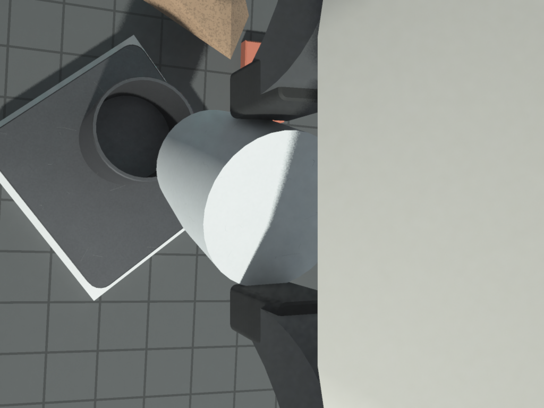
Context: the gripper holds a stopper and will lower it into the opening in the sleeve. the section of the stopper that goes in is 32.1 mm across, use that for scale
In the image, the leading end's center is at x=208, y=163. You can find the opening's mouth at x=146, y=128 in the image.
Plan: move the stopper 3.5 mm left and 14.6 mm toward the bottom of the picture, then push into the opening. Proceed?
Not yet. That move goes the wrong way. Swing the stopper's back end 9° left and 19° toward the top of the picture, pivoting on its leading end. Move the stopper 3.5 mm left and 14.6 mm toward the top of the picture. Then push it straight in.
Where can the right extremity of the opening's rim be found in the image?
x=193, y=130
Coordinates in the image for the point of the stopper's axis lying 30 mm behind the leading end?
x=267, y=203
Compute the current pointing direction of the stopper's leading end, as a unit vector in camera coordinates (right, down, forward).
[-0.49, -0.33, 0.81]
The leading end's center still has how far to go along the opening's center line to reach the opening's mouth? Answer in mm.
Unclear from nearly end-on: probably 49 to 72 mm. A look from the side would settle it.
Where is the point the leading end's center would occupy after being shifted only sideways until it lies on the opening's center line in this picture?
x=194, y=103
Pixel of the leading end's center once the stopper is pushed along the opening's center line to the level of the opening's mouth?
x=156, y=173
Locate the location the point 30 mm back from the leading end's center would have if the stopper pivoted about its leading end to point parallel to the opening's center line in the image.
x=249, y=155
